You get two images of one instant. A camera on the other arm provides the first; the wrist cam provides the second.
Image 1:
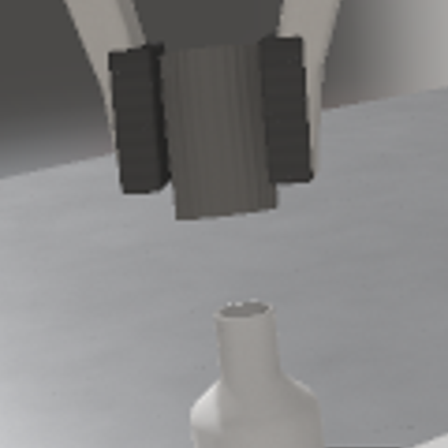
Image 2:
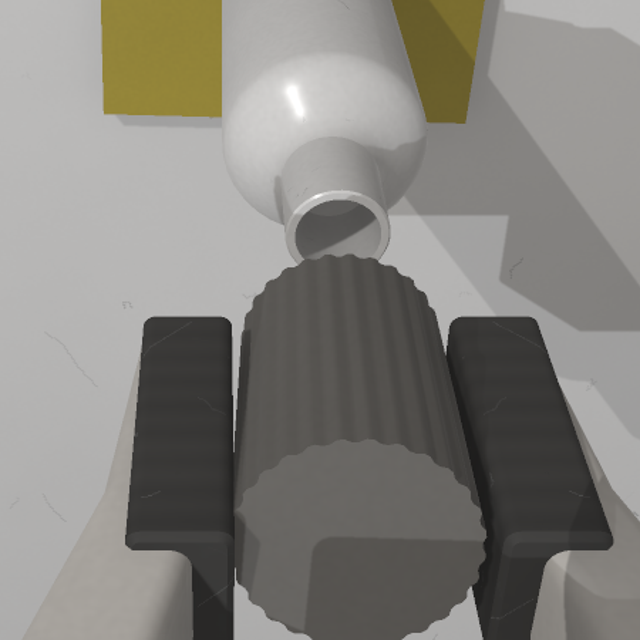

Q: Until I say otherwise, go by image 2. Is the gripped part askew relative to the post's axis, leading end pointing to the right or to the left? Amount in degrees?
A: 1° right

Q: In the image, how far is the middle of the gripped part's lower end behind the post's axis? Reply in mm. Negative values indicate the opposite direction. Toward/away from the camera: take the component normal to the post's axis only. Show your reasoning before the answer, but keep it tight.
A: Image 2: leading end at (340, 342), post at (338, 236)
Image 1: leading end at (227, 213), post at (244, 310)
Let g be the gap along the axis, d the offset away from image 2's camera, and s the offset to the right in image 2
s ≈ -1.2 mm
In image 2 it looks 9.6 mm out along the axis: 0.56 g + 0.83 d + 0.01 s = 9.6
In image 1 it looks 17.0 mm out along the axis: 0.96 g - 0.29 d = 17.0
Solving: g = 17.6 mm, d = -0.3 mm
=> -0.3

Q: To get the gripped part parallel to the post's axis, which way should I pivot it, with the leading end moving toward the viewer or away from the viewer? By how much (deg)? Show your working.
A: If it were straight, the gripped part would be seen about 39° from end-on
It's seen about 30° from end-on
Its rear end leans 39 - 30 = 9° toward the viewer, so its leading end points away from the viewer
=> 9° toward
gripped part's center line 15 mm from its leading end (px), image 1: (218, 127)
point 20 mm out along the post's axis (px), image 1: (233, 199)
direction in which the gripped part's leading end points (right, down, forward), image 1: [0.09, 0.98, 0.17]
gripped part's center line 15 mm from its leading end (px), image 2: (347, 437)
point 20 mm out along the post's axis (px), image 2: (356, 361)
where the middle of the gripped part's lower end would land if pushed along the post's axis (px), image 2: (326, 234)
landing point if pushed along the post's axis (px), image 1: (237, 310)

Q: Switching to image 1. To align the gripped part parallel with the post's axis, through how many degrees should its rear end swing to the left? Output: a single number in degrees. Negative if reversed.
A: -1
